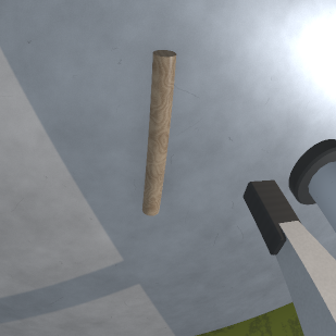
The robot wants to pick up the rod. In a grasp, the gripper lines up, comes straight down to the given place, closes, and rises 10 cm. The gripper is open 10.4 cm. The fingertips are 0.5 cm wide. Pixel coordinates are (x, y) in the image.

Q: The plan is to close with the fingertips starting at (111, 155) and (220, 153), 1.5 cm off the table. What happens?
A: It slips out as the fingers close.
